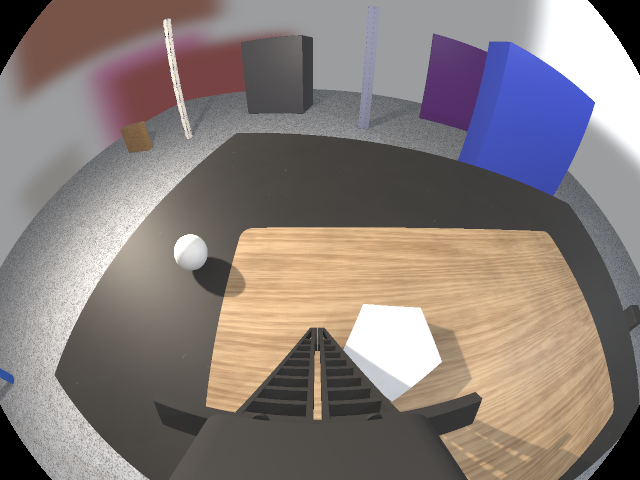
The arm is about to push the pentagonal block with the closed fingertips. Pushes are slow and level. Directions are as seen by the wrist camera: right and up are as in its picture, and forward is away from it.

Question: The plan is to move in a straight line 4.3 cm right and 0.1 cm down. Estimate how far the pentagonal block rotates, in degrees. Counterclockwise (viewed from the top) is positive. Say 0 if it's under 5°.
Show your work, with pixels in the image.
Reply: The push goes from [317, 330] to [374, 329].
In the image, it goes mostly right.
The center of mass is at [389, 349].
The push's line passes above the center of mass.
Pushing right, above the center of mass, turns it clockwise.
Answer: -11
